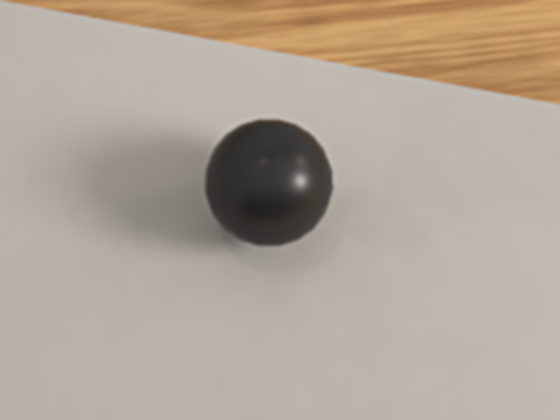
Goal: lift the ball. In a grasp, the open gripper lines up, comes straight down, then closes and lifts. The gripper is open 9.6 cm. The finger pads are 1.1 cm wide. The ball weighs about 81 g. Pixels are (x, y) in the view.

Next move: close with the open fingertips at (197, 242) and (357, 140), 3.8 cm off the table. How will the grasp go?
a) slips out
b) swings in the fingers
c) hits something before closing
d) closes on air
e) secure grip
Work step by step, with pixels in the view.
Way in: clear.
The fingers overlap it by 2.5 cm from their tips.
Width at the pads: 6.1 cm
Once gripped, the pads press on it about 10° from head-on.
Weight: about 81 g
Center of mass: (268, 182), 0.8 cm horizontally from the middle of where it's gripped
The pads can hold that.
Answer: e
